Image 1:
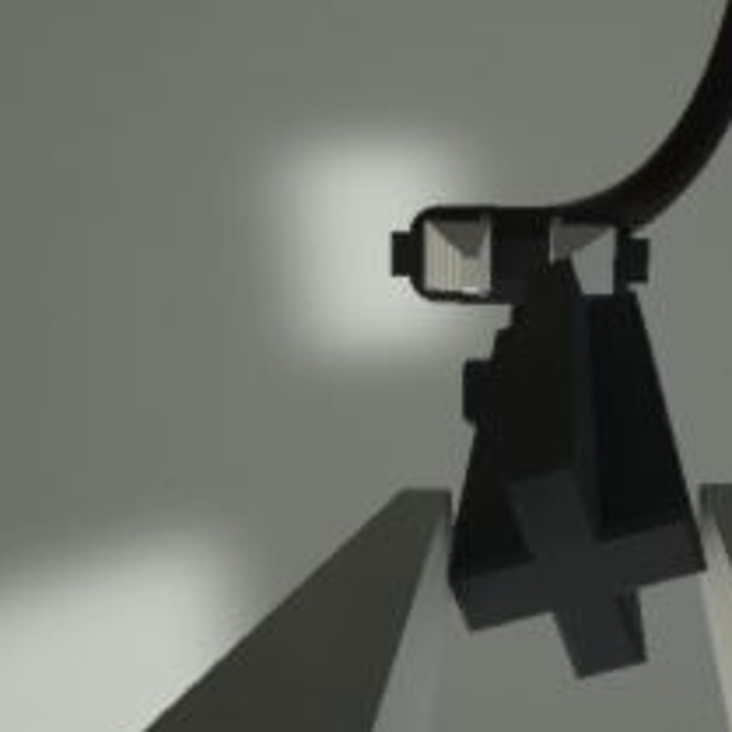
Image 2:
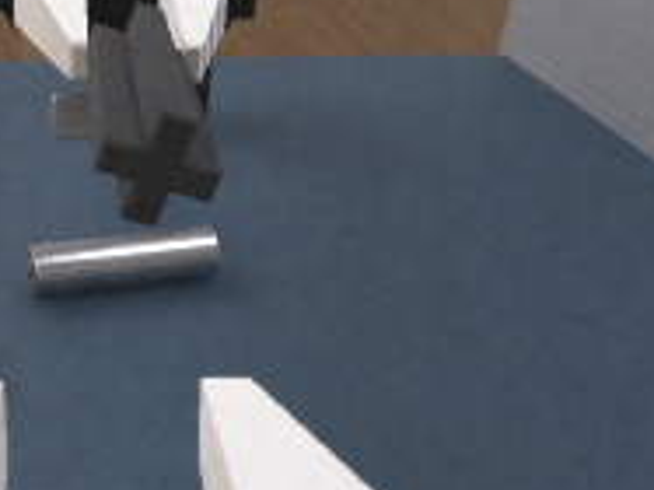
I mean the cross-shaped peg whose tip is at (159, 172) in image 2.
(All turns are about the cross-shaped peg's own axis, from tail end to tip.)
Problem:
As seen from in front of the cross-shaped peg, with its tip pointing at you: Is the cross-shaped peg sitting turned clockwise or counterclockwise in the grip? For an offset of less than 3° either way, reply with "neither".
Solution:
clockwise

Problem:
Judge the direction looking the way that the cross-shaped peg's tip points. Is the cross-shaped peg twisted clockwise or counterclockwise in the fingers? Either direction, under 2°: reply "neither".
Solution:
counterclockwise

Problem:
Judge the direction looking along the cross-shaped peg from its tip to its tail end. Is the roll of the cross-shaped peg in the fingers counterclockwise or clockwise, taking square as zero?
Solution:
clockwise
